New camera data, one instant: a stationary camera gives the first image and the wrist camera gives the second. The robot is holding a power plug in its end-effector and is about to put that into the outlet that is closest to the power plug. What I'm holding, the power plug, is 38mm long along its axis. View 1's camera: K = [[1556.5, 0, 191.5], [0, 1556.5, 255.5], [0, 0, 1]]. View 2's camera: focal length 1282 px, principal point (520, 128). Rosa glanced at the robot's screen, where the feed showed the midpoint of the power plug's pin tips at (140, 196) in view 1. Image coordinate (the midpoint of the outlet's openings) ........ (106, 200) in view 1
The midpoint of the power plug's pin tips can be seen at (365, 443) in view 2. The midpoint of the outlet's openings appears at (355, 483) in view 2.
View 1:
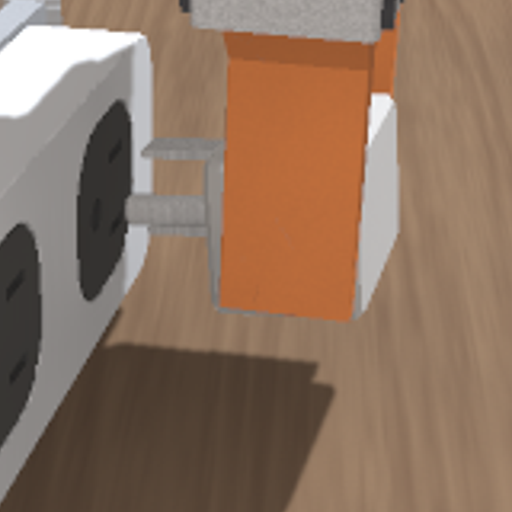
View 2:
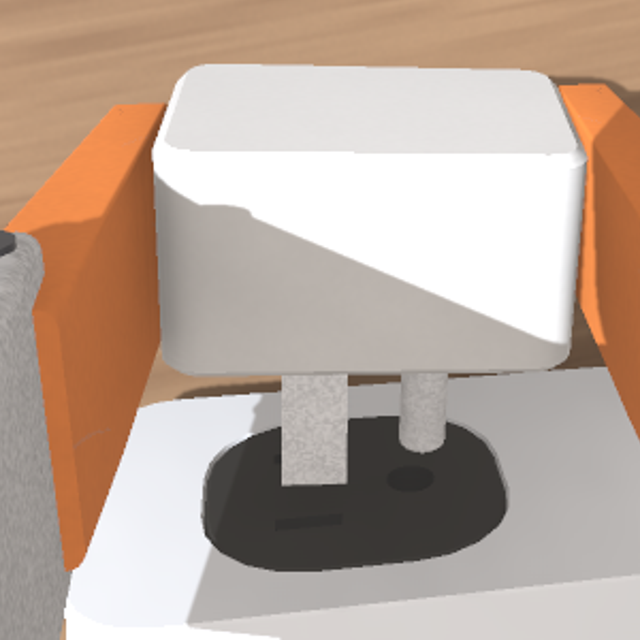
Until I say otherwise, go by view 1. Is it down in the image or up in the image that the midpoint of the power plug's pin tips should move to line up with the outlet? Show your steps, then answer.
Tip at (140, 196), outlet at (106, 200)
Gap along the axis ≈ 5.7 mm
Pushed straight in, it lands at (105, 193)
Its miss has a component of 6.9 px up in the image
Scale that way ≈ 6.34 px/mm
Offset = 6.9 / 6.34 = 1.1 mm
Final answer: down
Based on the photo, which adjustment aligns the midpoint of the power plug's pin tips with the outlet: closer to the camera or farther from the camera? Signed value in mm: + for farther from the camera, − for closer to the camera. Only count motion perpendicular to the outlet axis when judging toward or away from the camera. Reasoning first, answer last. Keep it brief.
View 1: tip at (140, 196), outlet at (106, 200)
View 2: tip at (365, 443), outlet at (355, 483)
Let g be the gap along the axis, d the offset away from view 1's camera, and s the offset downward in view 1
s ≈ -1.1 mm
In view 1 it looks 5.1 mm out along the axis: 0.97 g + 0.26 d = 5.1
In view 2 it looks 1.1 mm across the axis (right is positive): -0.93 d + 0.37 s = 1.1
Solving: g = 5.7 mm, d = -1.6 mm
Final answer: 1.6
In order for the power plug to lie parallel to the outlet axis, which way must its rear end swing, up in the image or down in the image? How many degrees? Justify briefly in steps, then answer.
Tip at (140, 196)
30 mm back along its center line: (328, 201)
If it were straight, that would be at (330, 217)
The difference has a component of 15.8 px up in the image
At about 6.59 px/mm, that's 15.8 / 6.59 = 2.4 mm
Its rear end leans asin(2.4 / 30) = 5° that way, so its tip points down in the image
Final answer: 5° down
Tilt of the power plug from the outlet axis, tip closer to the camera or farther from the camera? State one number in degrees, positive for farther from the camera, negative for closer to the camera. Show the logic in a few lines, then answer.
If it were straight, the power plug would be seen about 76° from end-on
It's seen about 72° from end-on
Its rear end leans 76 - 72 = 4° closer to the camera, so its tip points farther from the camera
Final answer: 4
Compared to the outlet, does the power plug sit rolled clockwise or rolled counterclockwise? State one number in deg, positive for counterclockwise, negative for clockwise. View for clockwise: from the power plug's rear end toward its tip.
-4
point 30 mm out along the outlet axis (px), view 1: (293, 220)
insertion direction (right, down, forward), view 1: [-0.97, -0.11, 0.20]
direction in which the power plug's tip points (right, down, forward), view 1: [-0.96, -0.03, 0.27]
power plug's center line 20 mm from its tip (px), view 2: (369, 273)
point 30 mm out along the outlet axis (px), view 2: (349, 219)
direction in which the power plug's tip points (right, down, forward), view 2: [-0.06, 0.93, 0.37]
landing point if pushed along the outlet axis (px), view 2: (366, 491)
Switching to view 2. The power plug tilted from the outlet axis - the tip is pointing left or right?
left
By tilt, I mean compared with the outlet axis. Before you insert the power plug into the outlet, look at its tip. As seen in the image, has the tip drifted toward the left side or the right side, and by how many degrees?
The left side, 2 degrees
